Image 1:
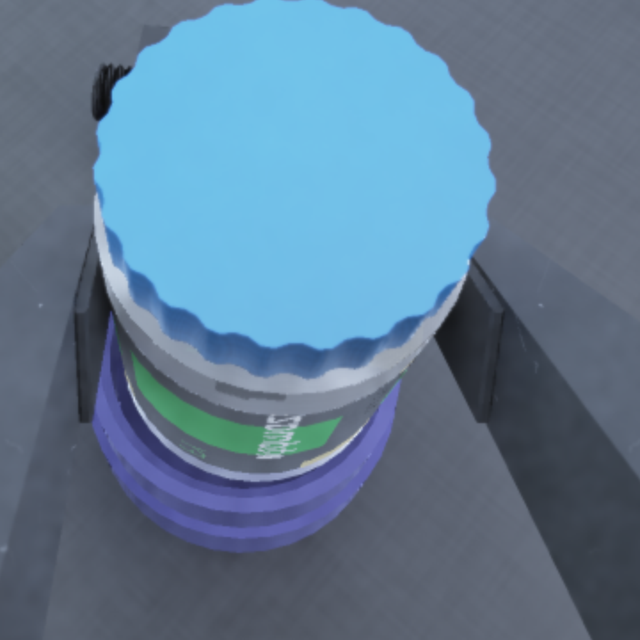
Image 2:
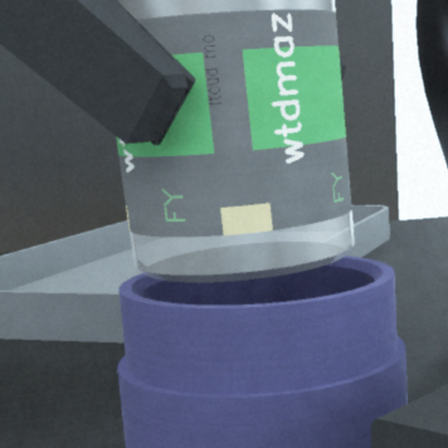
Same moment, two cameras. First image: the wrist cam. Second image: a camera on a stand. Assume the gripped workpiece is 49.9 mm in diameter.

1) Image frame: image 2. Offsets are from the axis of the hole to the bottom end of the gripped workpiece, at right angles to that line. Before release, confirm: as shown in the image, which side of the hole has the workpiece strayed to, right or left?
Left

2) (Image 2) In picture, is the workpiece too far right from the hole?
No

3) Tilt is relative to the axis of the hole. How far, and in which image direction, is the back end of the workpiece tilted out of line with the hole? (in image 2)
2° to the left

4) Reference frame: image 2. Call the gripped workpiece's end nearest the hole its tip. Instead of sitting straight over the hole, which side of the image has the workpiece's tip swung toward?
Right

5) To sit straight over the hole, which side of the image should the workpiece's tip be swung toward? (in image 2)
Left
